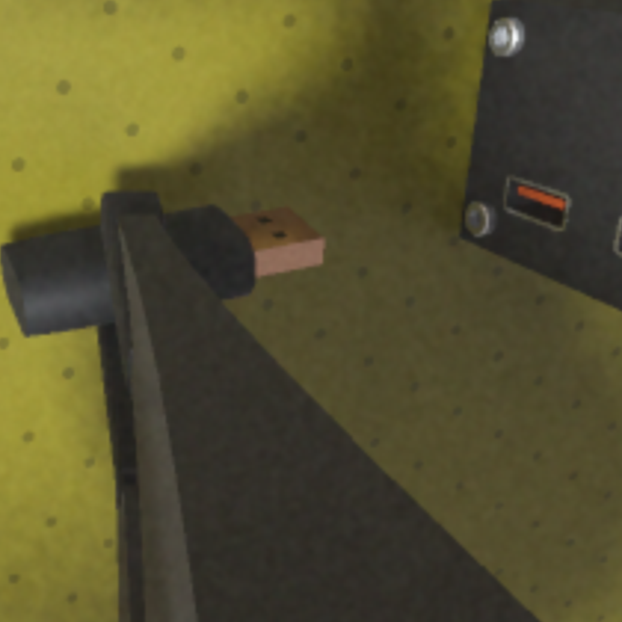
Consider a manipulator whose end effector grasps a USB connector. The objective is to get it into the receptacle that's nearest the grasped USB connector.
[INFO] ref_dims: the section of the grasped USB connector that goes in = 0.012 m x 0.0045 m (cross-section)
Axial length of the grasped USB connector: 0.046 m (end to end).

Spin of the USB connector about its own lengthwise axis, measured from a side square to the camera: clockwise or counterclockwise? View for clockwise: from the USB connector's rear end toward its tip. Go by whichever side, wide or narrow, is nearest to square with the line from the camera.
Clockwise

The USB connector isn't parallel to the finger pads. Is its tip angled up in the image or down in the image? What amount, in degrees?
5 deg up

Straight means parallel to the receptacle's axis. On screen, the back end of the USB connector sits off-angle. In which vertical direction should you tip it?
Up

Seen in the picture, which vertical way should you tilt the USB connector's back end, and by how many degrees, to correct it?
Up, 2°

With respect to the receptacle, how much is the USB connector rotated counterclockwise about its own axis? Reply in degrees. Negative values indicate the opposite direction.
-7

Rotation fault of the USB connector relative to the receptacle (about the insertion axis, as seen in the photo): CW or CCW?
CW
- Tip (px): (305, 234)
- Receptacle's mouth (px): (535, 202)
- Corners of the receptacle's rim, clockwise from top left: (509, 178), (567, 198), (561, 228), (505, 206)
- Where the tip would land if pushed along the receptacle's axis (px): (535, 198)
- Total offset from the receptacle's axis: 0.8 mm
